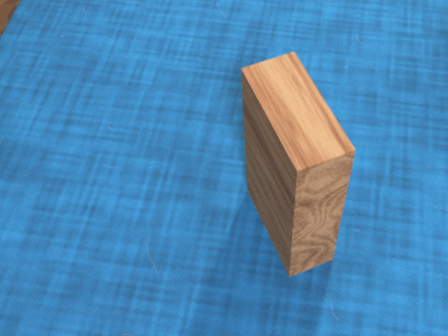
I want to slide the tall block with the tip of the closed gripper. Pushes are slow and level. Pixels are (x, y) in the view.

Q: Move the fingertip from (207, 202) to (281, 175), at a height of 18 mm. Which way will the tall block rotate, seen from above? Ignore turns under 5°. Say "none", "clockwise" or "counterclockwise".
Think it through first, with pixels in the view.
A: In the view, it goes mostly right.
The center of mass is at (291, 173). Projected to the push's height, it's at (289, 203).
The push's line passes above the center of mass.
Pushing right, above the center of mass, turns it clockwise.
Answer: clockwise
